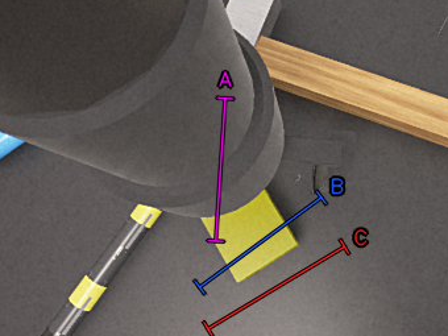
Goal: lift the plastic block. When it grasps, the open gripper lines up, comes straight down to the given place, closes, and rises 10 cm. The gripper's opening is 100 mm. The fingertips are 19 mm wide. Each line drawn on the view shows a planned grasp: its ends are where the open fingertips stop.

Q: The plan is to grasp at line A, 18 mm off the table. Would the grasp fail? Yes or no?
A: Yes
